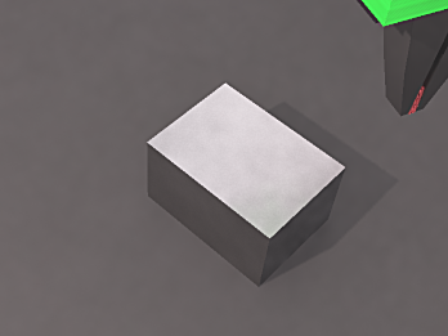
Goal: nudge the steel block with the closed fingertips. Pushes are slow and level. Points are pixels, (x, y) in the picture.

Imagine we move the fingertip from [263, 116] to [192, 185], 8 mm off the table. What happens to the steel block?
It slides, and turns counterclockwise by about 55° (seen from above).
